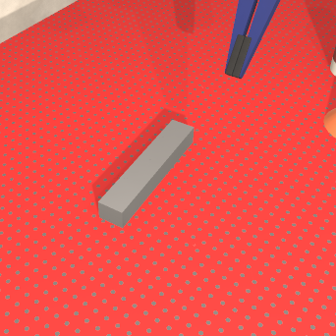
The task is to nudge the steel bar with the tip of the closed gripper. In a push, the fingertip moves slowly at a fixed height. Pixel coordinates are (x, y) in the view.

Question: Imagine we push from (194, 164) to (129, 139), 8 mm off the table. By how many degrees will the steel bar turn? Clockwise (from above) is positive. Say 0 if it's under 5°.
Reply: -45
